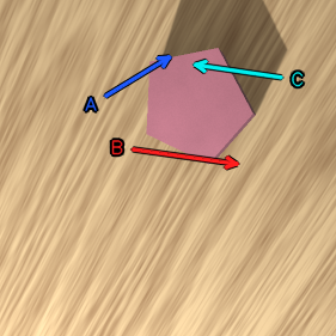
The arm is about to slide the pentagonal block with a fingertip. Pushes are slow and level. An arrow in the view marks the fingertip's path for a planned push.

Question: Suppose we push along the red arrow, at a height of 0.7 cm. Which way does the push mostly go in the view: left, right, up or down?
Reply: right

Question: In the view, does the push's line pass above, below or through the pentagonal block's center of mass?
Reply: Below it

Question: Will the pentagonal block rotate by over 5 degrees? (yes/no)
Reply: yes
